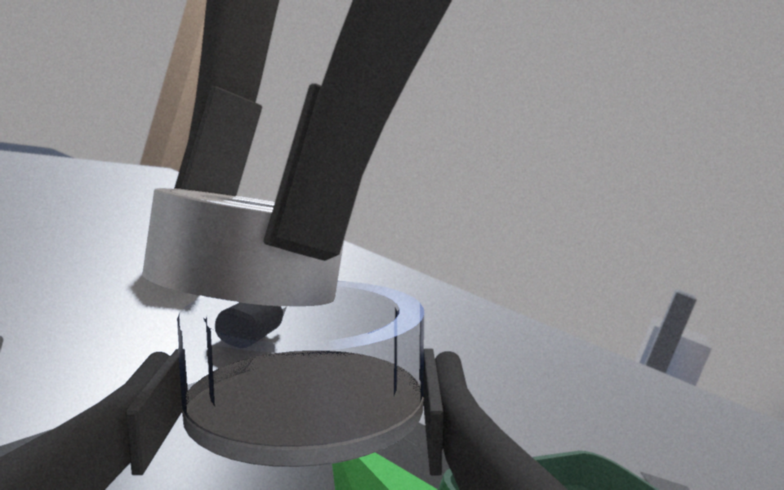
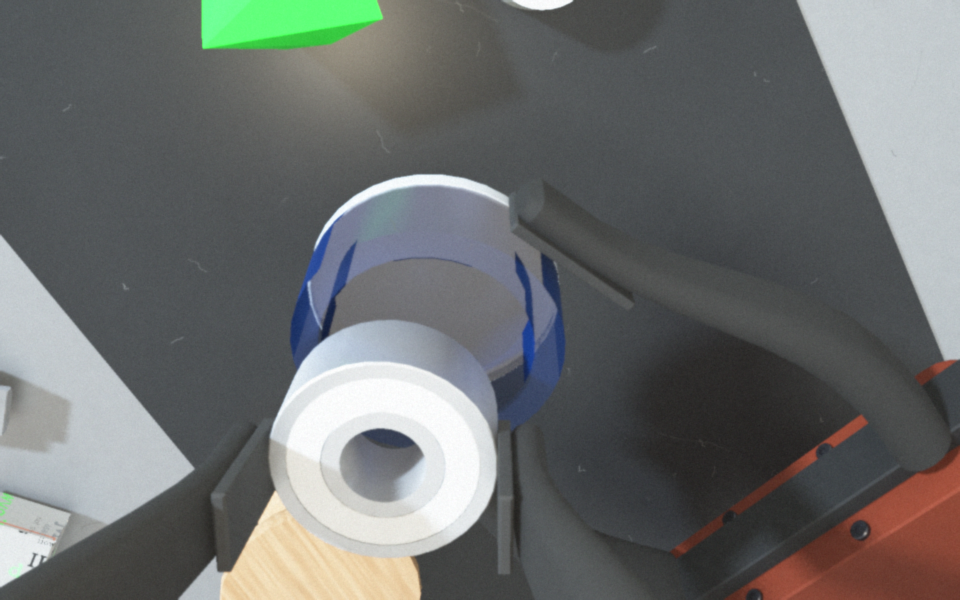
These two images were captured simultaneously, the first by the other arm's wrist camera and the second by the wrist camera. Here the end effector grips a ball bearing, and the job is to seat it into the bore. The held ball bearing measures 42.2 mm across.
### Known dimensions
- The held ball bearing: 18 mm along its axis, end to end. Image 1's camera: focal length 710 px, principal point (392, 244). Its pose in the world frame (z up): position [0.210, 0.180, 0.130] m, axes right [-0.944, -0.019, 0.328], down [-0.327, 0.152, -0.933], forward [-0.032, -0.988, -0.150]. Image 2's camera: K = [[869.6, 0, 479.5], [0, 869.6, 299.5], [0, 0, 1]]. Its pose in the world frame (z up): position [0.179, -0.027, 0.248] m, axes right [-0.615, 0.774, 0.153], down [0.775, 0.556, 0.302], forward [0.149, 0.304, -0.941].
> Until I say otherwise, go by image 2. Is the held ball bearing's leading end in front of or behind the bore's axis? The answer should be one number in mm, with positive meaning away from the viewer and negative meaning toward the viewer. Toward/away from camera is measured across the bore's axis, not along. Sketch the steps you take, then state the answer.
Image 2: leading end at (393, 415), bore at (427, 350)
Image 1: leading end at (241, 284), bore at (303, 310)
Let g be the gap along the axis, d the offset away from image 2's camera, and s the offset to the right in image 2
s ≈ -5.2 mm
In image 2 it looks 13.6 mm out along the axis: 0.61 g + 0.79 d + 0.02 s = 13.6
In image 1 it looks 6.1 mm out along the axis: 0.96 g - 0.11 d - 0.27 s = 6.1
Solving: g = 6.3 mm, d = 12.5 mm
Answer: 12.5
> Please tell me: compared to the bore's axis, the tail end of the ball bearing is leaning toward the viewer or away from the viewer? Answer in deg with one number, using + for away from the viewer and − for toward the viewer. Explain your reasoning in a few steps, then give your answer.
If it were straight, the ball bearing would be seen about 42° from end-on
It's seen about 31° from end-on
Its tail end leans 42 - 31 = 11° toward the viewer, so its leading end points away from the viewer
Answer: -11
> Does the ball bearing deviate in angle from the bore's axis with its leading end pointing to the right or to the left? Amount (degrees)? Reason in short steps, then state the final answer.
Leading end at (393, 415)
10 mm back along its center line: (387, 441)
If it were straight, that would be at (388, 450)
The difference has a component of 1.3 px to the left
At about 5.22 px/mm, that's 1.3 / 5.22 = 0.2 mm
Its tail end leans asin(0.2 / 10) = 1° that way, so its leading end points to the right
Answer: right, 1°
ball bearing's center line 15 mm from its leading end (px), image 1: (251, 218)
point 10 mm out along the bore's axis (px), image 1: (302, 267)
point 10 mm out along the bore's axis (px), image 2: (424, 382)
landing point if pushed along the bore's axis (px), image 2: (396, 394)
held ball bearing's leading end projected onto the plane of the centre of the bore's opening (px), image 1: (242, 312)
